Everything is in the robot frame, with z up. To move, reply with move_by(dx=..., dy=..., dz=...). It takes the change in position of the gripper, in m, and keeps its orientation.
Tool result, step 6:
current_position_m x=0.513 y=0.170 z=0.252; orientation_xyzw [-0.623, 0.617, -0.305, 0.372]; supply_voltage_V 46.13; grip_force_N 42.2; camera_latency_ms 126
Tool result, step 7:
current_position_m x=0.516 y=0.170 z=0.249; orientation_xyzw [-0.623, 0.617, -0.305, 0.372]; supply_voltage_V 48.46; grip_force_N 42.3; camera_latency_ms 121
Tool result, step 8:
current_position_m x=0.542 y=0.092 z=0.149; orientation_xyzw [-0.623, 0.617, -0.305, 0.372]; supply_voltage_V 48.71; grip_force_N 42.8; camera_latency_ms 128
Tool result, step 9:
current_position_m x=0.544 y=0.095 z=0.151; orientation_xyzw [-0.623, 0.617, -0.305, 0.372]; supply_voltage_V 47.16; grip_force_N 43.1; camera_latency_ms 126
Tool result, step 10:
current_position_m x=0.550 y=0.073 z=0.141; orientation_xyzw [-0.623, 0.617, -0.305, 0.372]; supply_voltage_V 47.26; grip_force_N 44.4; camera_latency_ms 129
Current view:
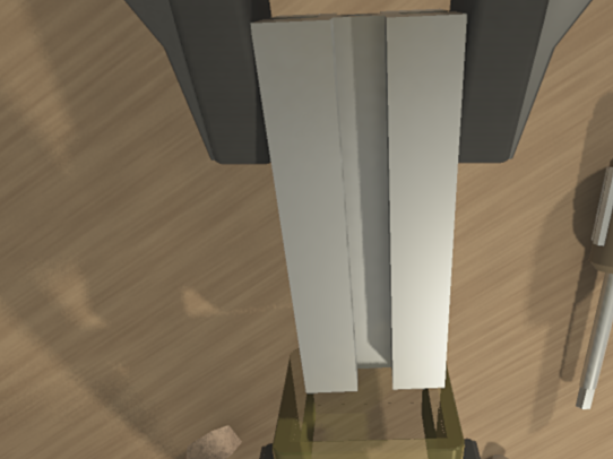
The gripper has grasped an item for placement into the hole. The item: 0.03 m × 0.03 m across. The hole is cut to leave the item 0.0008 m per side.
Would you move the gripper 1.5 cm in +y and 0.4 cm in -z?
move_by(dx=0.000, dy=0.015, dz=-0.004)
